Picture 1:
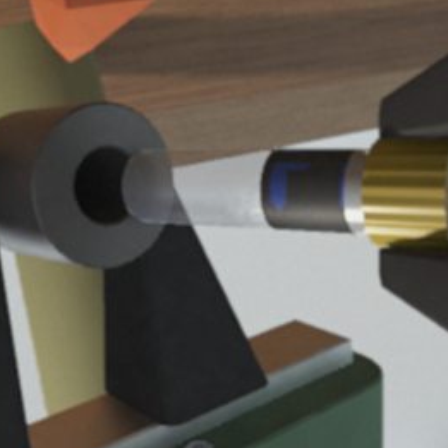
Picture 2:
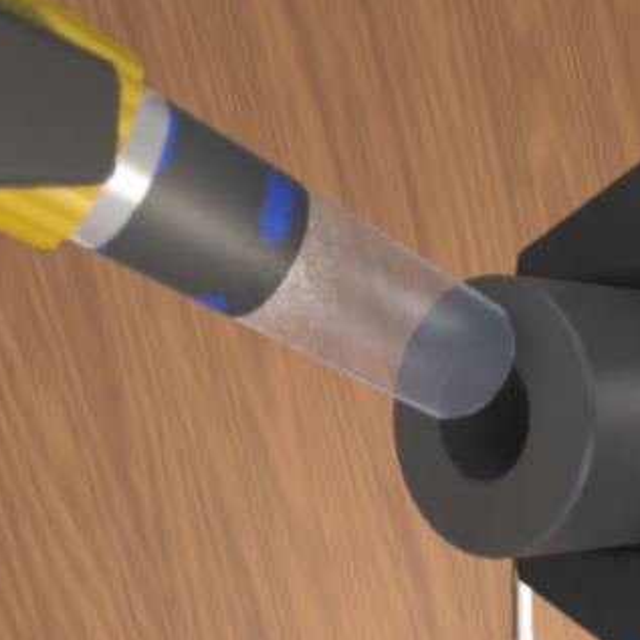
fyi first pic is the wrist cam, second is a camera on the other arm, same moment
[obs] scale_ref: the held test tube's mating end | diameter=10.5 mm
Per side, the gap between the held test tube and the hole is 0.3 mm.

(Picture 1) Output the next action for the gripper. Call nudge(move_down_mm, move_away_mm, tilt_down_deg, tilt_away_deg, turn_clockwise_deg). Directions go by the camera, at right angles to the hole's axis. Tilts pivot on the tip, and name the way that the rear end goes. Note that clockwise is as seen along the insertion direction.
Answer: nudge(0.2, -4.6, 1, -20, 0)
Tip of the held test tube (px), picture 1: (141, 185)
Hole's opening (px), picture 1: (108, 185)
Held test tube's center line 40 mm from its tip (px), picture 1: (414, 192)
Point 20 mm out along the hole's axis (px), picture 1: (195, 189)
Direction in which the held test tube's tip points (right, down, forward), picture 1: [-0.85, -0.02, 0.53]
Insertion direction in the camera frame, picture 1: [-0.62, -0.02, 0.79]
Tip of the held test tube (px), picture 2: (469, 362)
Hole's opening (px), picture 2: (478, 416)
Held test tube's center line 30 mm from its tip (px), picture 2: (164, 195)
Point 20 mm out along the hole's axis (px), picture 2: (276, 416)
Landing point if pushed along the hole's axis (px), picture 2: (484, 363)
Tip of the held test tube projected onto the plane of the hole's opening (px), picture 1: (134, 185)
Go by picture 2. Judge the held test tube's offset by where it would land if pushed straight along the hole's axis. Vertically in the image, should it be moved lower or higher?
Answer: Lower
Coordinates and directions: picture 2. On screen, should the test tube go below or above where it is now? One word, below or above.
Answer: below
